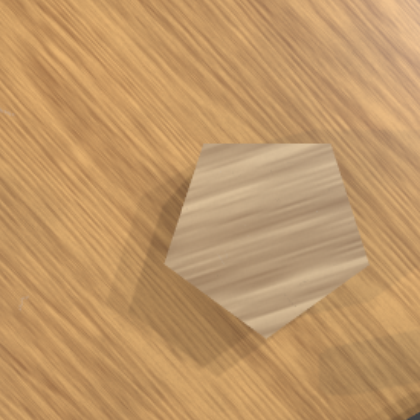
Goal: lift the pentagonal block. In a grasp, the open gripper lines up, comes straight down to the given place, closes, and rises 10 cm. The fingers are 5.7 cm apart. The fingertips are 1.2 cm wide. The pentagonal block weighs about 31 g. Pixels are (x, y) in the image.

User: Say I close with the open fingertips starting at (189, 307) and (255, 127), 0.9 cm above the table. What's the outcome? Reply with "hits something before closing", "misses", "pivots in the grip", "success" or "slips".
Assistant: success
